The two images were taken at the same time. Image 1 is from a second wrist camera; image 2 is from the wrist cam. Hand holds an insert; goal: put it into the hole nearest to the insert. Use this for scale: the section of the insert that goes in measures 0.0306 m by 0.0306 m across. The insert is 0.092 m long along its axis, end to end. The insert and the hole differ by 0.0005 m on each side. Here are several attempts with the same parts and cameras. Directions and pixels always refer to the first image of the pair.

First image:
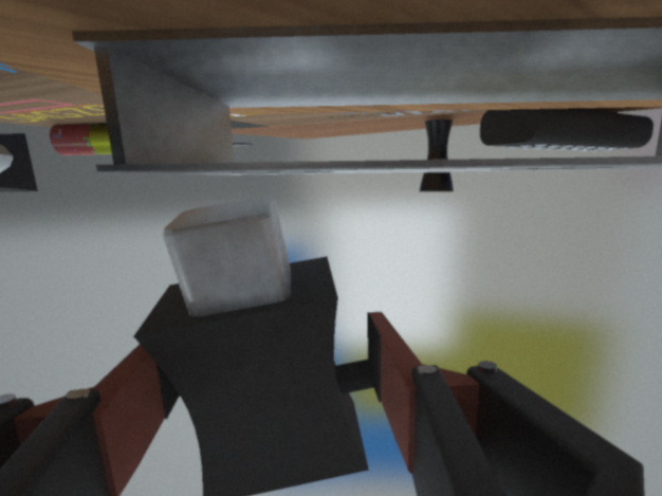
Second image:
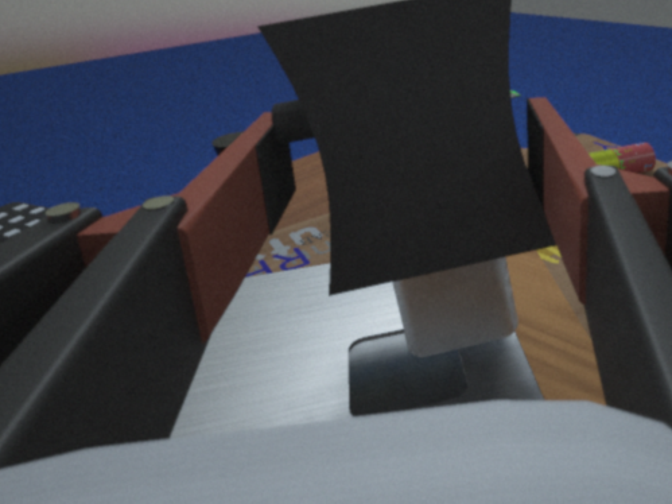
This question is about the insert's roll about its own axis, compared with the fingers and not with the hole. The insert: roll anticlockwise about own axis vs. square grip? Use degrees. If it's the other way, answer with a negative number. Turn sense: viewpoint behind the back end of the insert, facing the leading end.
-1
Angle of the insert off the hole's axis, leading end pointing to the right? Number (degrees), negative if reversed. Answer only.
-9
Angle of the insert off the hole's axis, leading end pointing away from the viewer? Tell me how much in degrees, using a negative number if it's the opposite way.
-6
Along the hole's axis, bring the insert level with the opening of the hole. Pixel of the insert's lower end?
x=218, y=173

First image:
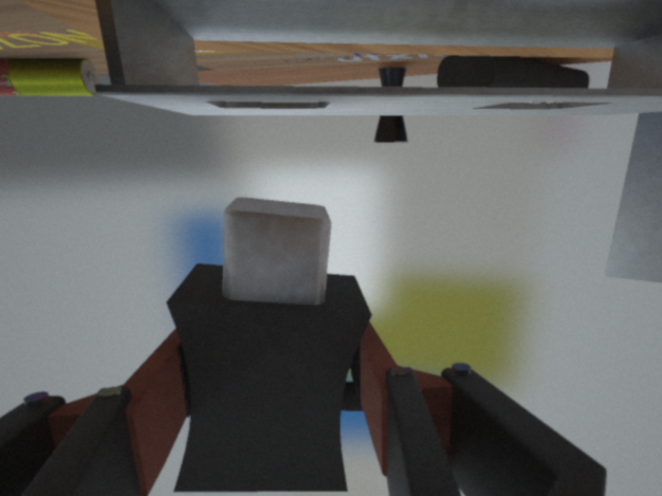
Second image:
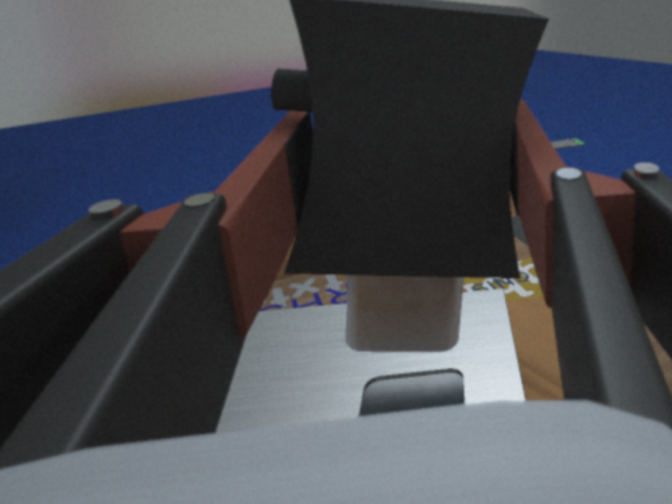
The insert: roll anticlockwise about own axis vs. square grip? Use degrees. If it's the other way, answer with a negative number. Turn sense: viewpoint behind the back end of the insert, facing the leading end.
0
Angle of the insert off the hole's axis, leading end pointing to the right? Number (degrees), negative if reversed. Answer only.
7
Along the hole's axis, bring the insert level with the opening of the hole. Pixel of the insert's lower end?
x=273, y=105

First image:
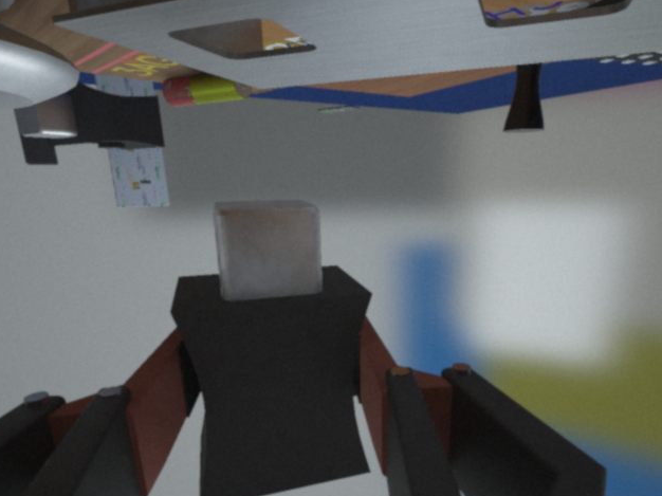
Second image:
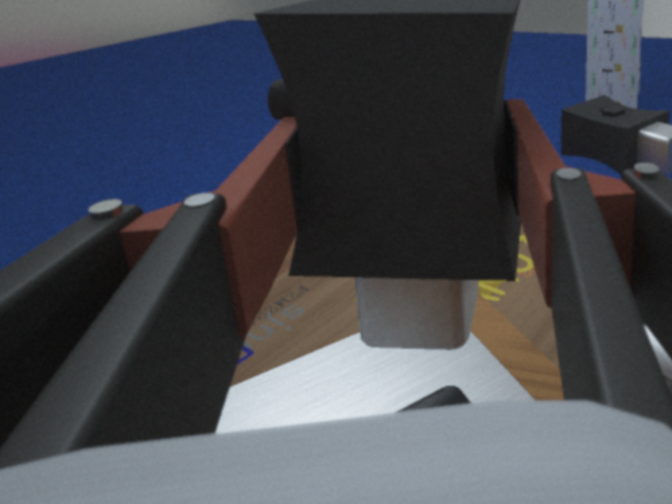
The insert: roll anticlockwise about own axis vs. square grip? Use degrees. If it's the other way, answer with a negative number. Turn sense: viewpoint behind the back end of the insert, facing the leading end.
-11
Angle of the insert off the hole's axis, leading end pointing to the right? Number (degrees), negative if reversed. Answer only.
0
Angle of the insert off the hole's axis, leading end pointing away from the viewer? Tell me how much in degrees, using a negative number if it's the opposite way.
-2
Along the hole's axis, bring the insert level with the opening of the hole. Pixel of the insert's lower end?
x=251, y=44

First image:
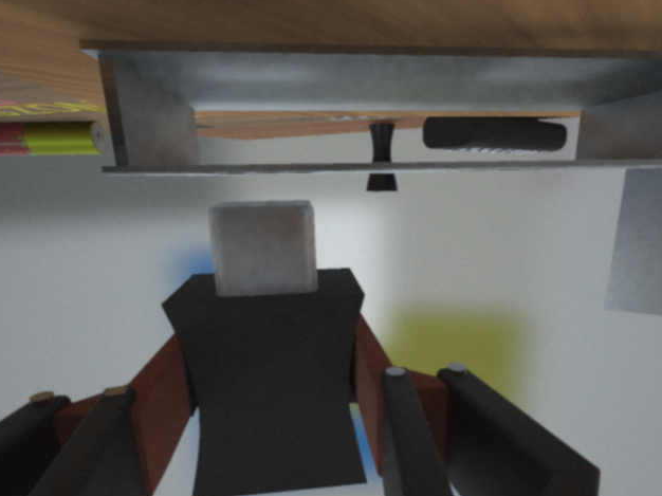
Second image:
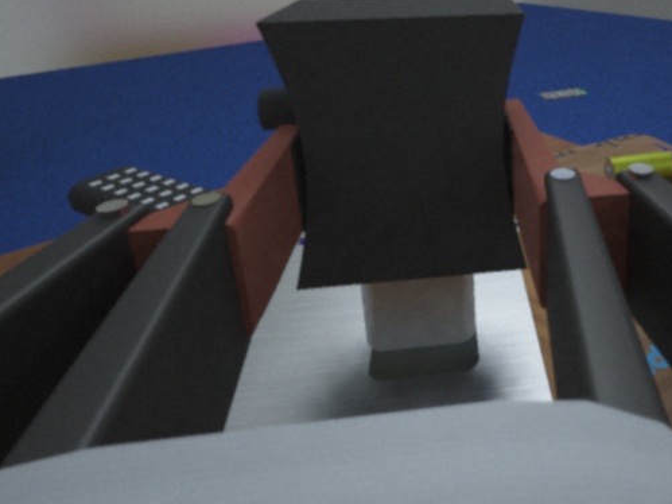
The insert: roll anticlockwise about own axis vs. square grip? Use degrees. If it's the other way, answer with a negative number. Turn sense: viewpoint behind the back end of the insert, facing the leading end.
0
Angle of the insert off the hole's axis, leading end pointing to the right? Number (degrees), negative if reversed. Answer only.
0
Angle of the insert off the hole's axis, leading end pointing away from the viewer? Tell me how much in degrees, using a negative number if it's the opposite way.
0
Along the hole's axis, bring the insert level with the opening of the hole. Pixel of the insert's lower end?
x=261, y=173

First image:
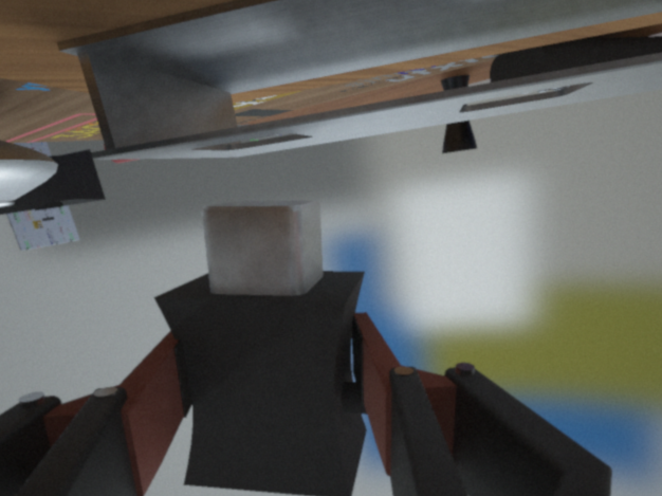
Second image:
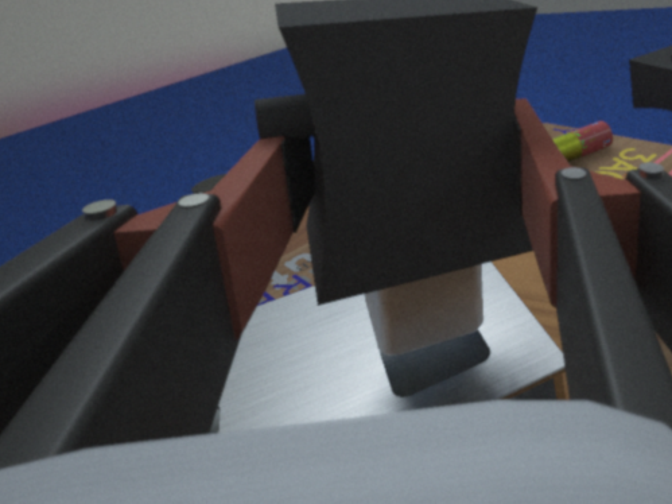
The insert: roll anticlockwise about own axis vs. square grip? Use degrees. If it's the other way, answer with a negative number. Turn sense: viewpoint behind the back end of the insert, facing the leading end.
16
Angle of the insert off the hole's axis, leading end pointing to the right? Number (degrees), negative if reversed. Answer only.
7
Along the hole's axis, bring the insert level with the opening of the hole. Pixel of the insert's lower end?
x=252, y=141

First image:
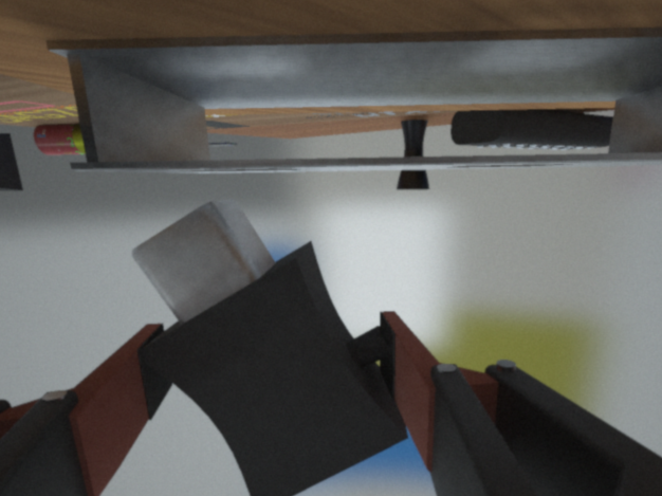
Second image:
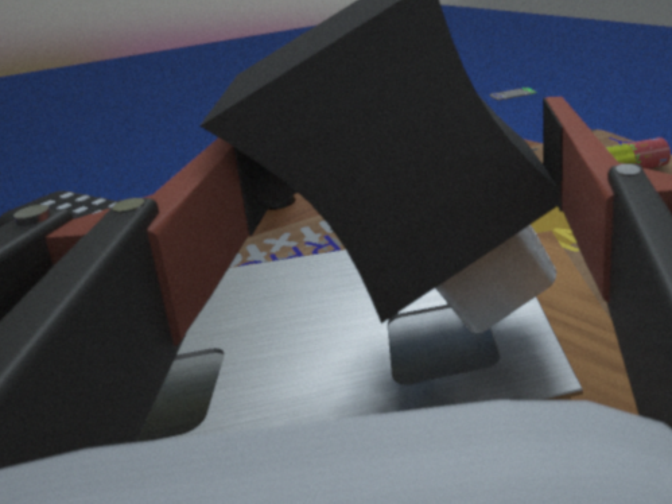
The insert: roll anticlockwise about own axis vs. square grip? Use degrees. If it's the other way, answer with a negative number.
9
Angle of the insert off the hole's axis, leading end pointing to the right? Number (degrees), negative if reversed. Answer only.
-27
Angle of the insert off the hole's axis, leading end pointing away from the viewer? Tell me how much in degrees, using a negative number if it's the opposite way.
11
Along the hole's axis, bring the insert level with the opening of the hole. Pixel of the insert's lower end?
x=178, y=171
